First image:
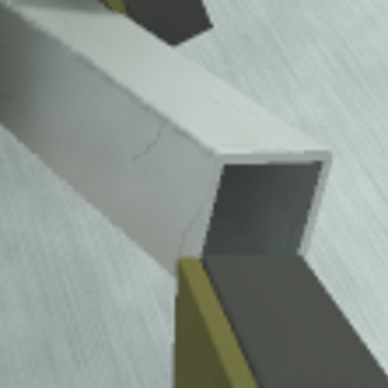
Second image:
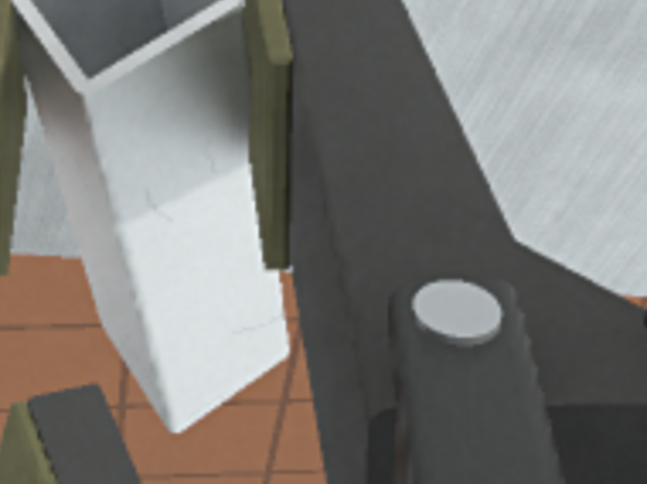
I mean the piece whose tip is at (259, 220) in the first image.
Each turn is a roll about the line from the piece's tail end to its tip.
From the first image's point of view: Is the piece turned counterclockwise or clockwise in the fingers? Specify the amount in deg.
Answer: 31 degrees clockwise
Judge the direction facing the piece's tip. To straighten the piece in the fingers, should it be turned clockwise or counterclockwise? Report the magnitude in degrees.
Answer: 31 degrees counterclockwise
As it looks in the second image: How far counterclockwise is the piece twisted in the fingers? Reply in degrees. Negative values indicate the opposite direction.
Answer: 31
